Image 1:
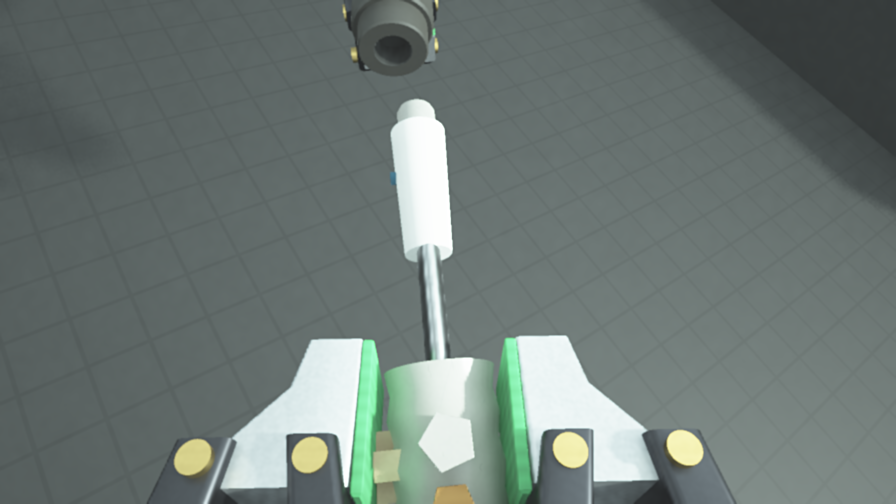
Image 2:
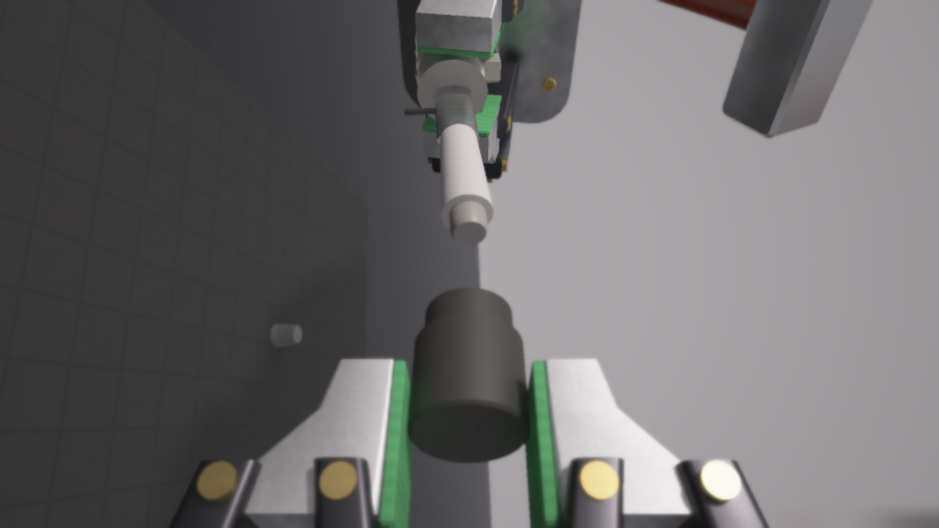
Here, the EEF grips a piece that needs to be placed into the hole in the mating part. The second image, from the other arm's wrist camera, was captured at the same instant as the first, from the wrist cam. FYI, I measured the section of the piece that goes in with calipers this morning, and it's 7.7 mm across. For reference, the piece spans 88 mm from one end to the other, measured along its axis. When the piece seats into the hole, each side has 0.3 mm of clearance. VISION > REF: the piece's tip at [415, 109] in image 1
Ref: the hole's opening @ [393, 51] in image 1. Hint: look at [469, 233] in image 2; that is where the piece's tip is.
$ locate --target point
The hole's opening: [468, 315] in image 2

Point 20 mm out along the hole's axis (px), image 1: [394, 120]
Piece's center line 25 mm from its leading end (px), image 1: [425, 217]
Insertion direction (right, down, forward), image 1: [-0.06, -0.89, 0.46]
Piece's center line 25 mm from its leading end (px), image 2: [460, 158]
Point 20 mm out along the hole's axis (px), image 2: [468, 242]
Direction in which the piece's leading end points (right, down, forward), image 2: [0.08, 0.72, -0.69]
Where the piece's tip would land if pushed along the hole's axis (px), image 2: [469, 299]
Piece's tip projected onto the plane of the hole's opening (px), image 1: [413, 49]
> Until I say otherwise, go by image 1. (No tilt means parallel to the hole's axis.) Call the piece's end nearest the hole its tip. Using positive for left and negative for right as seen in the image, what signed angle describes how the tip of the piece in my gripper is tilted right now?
2.6°
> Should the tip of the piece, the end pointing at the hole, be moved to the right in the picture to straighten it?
Yes
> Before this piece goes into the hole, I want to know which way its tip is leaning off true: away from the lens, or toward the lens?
Toward the lens
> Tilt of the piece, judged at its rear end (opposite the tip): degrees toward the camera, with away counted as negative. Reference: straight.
-4.7°
